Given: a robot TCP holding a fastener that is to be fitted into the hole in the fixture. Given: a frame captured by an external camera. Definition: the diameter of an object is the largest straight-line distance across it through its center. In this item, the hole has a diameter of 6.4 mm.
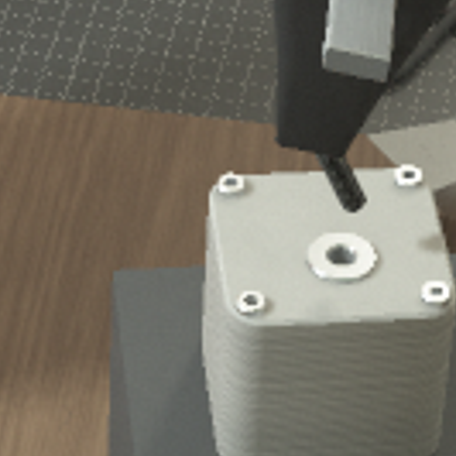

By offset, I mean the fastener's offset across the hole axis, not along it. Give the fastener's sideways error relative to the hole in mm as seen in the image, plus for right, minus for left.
+1.8 mm
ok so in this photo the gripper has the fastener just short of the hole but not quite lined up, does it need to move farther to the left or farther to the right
farther to the left
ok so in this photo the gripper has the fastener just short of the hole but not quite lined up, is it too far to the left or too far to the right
too far to the right
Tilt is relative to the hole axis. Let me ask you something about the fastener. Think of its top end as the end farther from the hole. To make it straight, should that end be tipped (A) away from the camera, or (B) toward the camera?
A
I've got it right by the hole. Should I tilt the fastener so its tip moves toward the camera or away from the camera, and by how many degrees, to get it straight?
Tip toward the camera, 10°
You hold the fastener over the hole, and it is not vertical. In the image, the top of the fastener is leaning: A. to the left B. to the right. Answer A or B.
A
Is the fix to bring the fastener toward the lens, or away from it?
Toward the lens, 1.8 mm.
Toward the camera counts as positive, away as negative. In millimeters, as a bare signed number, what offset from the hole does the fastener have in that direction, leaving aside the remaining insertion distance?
-1.8
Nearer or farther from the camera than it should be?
farther
